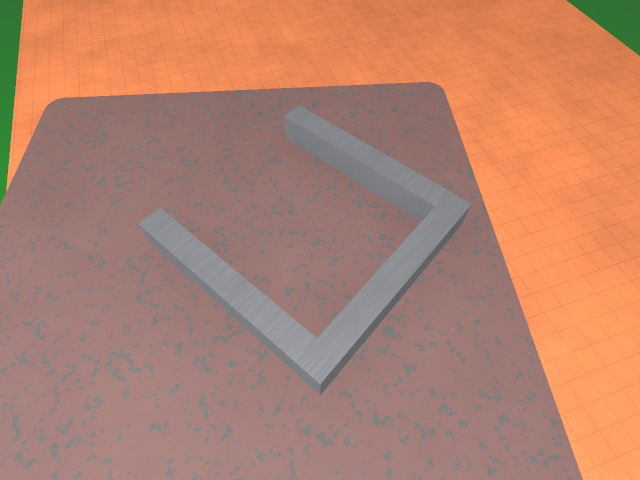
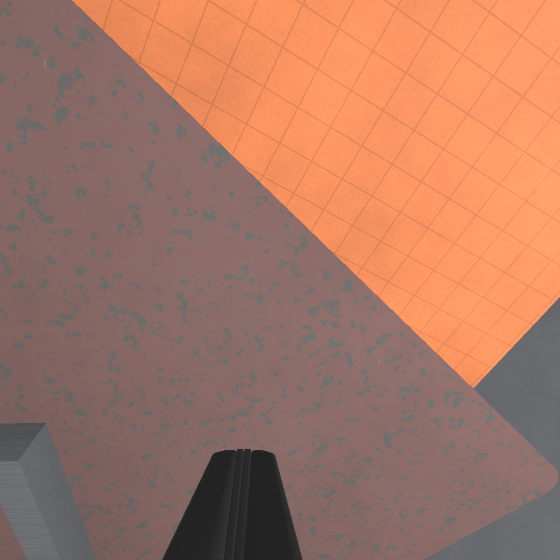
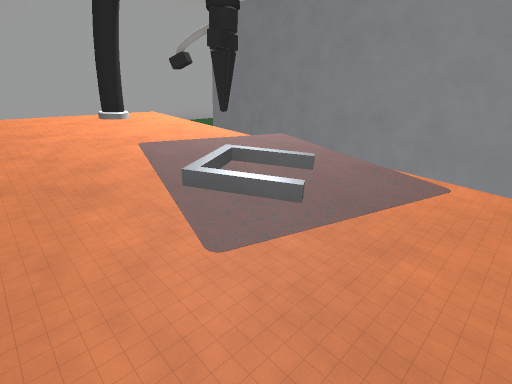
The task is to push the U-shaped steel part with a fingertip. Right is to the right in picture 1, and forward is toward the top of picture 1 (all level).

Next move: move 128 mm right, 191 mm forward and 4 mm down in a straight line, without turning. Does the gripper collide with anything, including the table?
No.
